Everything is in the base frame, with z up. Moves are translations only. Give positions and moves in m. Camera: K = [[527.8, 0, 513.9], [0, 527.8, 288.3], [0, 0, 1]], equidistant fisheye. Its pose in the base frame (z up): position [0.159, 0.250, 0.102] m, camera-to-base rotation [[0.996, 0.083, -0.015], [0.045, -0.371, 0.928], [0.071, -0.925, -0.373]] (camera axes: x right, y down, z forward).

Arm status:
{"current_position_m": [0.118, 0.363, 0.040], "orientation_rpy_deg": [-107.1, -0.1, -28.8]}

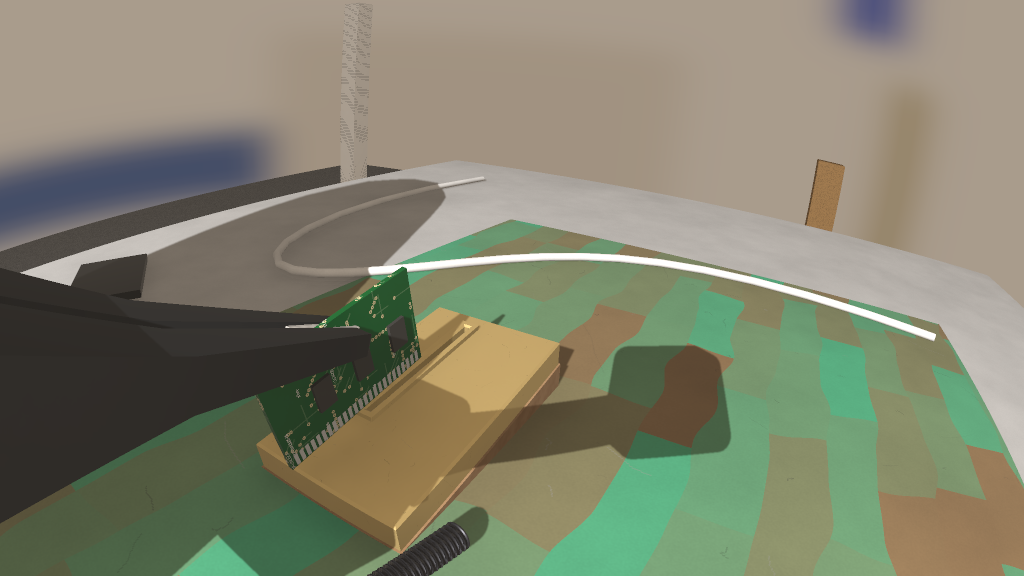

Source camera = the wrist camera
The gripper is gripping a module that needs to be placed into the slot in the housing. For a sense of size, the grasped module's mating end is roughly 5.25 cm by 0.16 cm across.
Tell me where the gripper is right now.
[0.118, 0.363, 0.040]

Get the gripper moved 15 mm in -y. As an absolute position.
[0.118, 0.348, 0.040]

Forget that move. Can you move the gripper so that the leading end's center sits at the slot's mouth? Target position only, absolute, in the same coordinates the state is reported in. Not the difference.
[0.130, 0.391, 0.040]
